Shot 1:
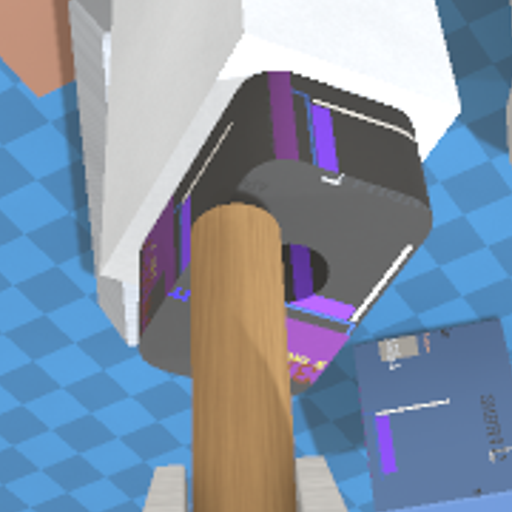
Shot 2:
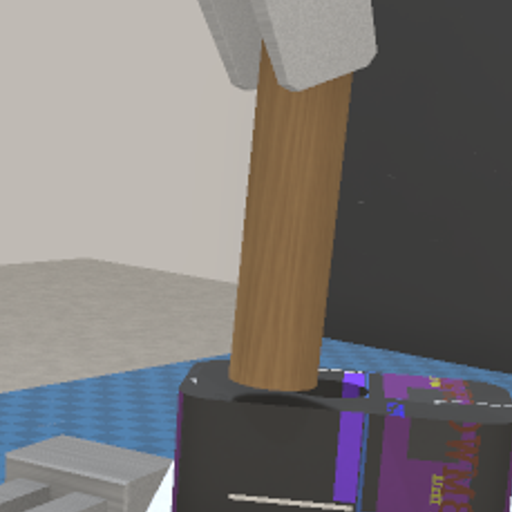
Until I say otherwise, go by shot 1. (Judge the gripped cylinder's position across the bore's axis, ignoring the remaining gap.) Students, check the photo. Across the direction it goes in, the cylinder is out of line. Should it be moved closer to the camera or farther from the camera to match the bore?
Farther
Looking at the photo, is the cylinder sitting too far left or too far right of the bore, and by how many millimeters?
Too far left, 5.8 mm
